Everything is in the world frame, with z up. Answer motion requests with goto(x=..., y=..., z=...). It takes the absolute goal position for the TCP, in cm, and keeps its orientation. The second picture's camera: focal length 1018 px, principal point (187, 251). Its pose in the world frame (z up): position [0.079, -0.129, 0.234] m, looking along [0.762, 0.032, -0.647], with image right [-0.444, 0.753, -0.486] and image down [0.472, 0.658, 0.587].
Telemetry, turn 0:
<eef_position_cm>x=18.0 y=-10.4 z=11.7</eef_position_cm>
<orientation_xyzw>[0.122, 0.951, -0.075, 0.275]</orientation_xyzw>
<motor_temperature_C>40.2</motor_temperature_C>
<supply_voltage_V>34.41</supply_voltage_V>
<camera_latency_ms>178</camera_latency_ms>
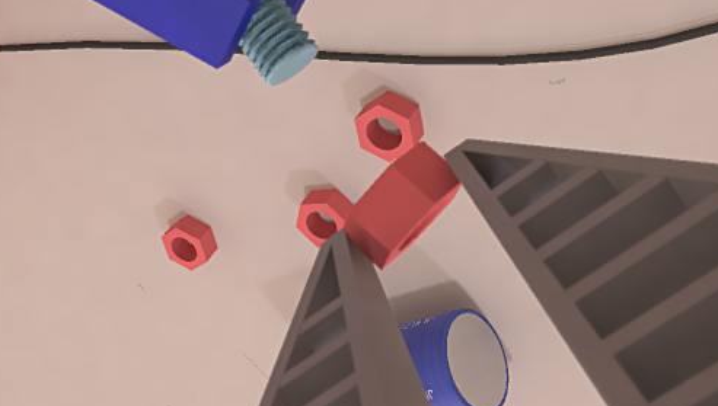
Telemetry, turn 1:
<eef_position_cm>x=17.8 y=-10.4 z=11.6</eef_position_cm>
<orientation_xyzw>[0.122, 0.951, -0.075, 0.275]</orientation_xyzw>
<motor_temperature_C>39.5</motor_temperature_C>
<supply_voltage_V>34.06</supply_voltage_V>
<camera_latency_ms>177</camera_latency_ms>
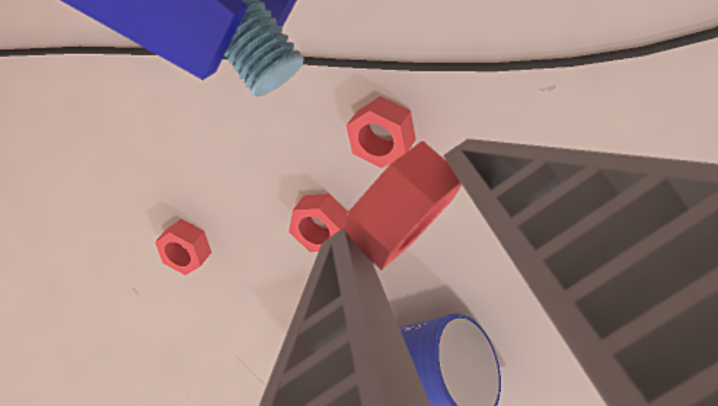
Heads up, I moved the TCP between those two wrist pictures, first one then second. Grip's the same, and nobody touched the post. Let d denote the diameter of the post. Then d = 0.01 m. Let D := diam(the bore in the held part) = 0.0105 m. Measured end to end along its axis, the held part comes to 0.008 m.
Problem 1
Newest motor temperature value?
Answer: 39.5 C

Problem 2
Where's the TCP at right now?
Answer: x=17.8 y=-10.4 z=11.6

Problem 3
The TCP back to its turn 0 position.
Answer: goto(x=18.0, y=-10.4, z=11.7)

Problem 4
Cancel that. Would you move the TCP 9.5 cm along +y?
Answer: goto(x=17.8, y=-0.9, z=11.6)
